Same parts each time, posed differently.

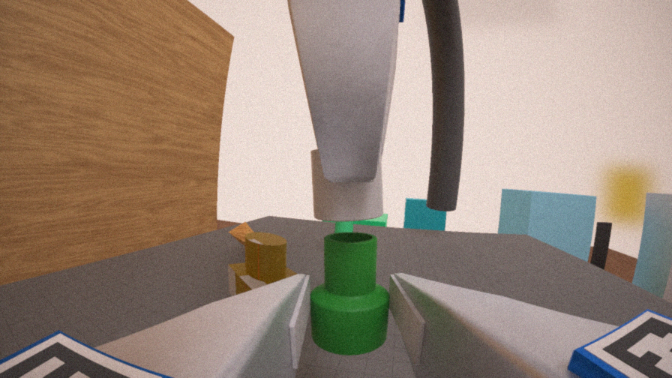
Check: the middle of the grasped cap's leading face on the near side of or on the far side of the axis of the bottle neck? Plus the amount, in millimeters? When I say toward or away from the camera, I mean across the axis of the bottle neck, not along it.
Near side, 3.3 mm
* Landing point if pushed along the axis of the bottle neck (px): [348, 239]
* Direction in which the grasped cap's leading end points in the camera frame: [0.05, 1.00, 0.06]
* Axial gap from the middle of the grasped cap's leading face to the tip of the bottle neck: 7.7 mm

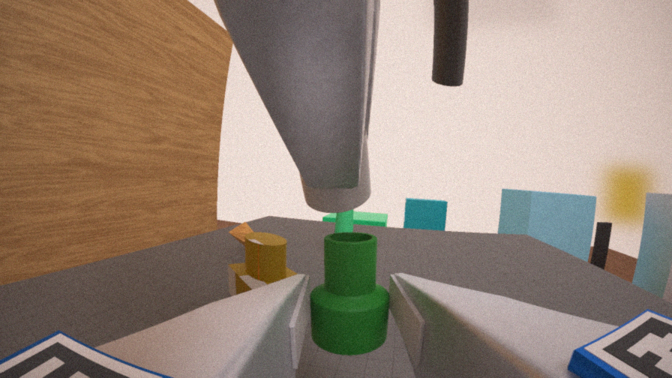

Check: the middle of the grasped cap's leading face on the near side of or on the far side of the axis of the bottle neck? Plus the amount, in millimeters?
Far side, 0.9 mm
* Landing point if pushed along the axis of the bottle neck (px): [337, 236]
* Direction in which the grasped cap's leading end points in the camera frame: [0.12, 0.85, 0.51]
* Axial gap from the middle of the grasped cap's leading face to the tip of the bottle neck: 14.3 mm

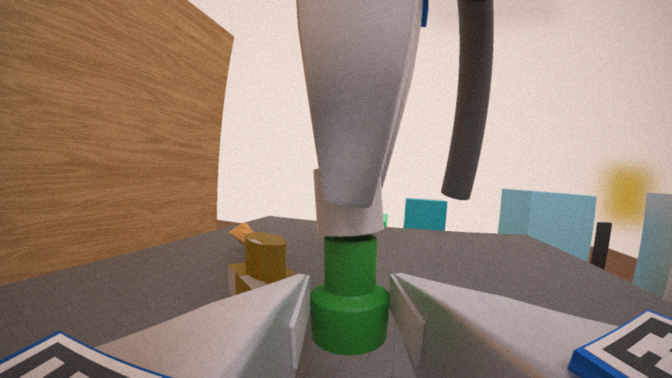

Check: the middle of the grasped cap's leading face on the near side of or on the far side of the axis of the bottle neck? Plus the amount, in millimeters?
0.0 mm
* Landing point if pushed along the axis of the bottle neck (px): [350, 237]
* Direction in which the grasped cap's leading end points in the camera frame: [0.07, 1.00, 0.00]
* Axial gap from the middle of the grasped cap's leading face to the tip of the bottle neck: 2.1 mm
